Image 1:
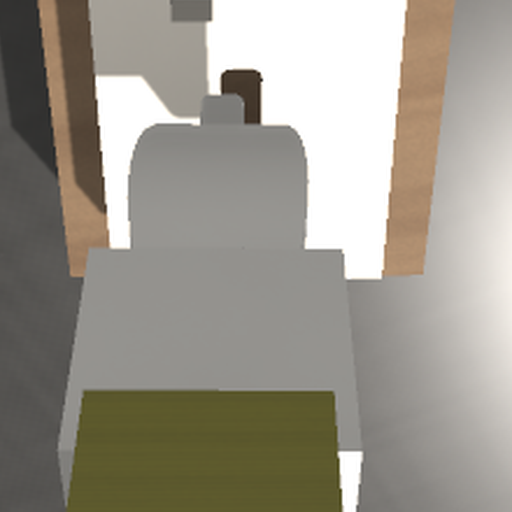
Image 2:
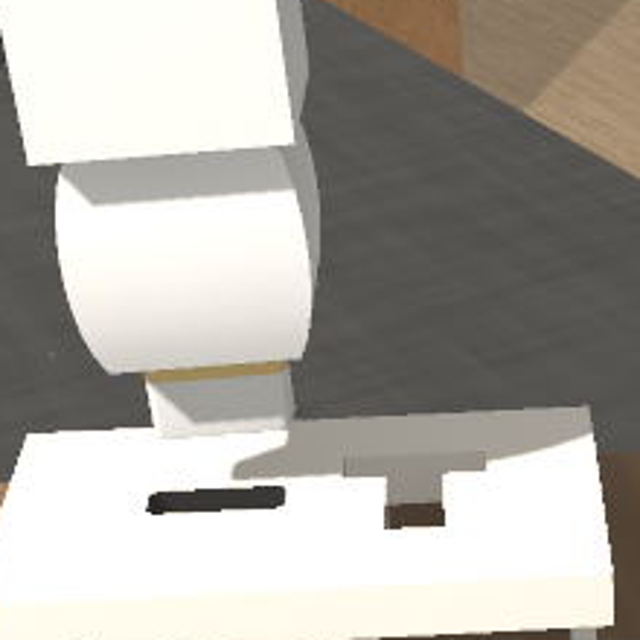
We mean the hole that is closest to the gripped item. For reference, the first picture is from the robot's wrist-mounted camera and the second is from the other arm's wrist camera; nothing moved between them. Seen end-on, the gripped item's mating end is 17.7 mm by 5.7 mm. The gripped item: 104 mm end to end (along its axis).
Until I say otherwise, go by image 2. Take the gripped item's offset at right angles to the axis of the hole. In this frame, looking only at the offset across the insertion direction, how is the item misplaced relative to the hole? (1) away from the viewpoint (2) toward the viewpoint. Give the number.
1
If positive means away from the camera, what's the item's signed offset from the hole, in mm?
+2.3 mm
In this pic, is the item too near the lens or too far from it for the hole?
Too far
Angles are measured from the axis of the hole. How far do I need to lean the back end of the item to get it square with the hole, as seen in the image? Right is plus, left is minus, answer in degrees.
2.1°
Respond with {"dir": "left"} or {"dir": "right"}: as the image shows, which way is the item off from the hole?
{"dir": "right"}
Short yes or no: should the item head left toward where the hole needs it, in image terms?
Yes
